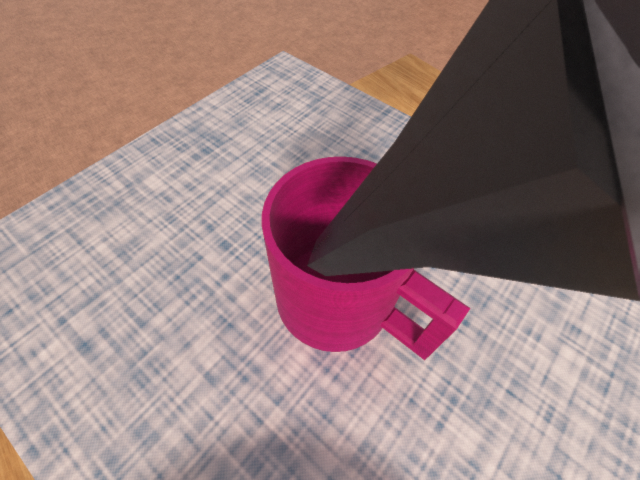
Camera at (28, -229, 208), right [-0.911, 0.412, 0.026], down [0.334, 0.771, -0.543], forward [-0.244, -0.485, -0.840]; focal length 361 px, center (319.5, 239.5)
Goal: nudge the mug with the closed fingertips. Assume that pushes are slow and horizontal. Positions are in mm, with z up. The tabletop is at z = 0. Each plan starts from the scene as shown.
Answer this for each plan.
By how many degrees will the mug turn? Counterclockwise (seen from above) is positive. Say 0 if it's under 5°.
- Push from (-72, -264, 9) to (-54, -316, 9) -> 22
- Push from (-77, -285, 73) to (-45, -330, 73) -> 31
